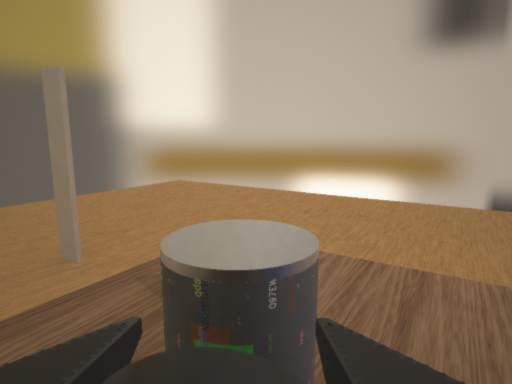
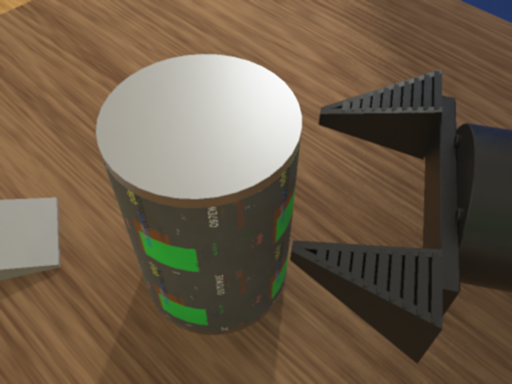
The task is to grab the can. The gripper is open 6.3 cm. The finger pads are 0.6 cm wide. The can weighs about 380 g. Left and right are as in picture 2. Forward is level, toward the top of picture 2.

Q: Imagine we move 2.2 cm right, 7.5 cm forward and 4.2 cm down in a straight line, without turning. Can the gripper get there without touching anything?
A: Yes
